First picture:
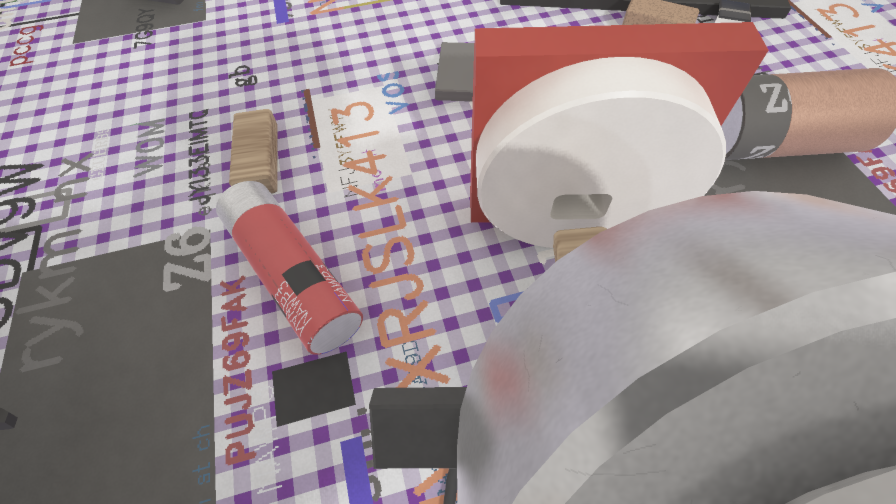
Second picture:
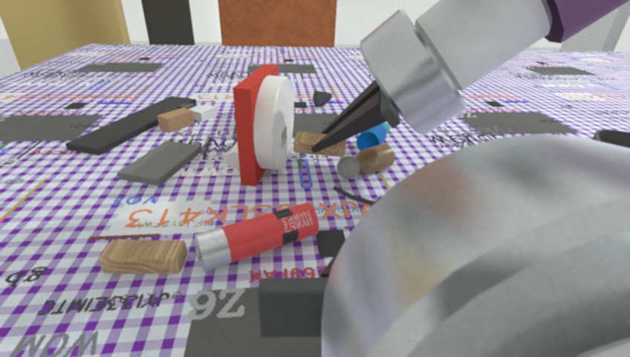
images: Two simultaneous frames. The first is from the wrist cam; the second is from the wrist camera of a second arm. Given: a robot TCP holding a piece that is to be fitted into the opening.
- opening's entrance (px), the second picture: [284, 136]
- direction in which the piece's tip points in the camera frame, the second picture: [-0.99, -0.11, 0.12]

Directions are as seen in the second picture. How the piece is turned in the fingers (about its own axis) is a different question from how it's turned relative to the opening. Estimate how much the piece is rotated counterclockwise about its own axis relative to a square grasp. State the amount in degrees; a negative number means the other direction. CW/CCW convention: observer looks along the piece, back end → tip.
8
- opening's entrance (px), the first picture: [580, 207]
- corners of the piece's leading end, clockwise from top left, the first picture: [556, 230], [603, 226], [600, 241], [556, 245]
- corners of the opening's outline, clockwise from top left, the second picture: [286, 124], [286, 139], [281, 149], [281, 133]
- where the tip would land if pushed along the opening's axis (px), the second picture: [283, 140]
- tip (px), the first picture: [578, 236]
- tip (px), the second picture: [295, 141]

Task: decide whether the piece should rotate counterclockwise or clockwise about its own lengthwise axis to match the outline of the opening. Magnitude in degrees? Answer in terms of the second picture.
8 degrees clockwise

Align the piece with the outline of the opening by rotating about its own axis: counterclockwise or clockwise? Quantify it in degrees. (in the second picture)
8 degrees clockwise
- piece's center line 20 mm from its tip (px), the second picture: [319, 144]
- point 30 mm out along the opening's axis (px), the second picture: [320, 140]
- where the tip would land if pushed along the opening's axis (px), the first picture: [574, 212]

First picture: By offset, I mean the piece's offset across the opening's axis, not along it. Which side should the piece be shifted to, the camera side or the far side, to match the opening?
The camera side, 2 mm.

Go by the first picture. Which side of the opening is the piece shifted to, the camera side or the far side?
The far side, 2 mm.
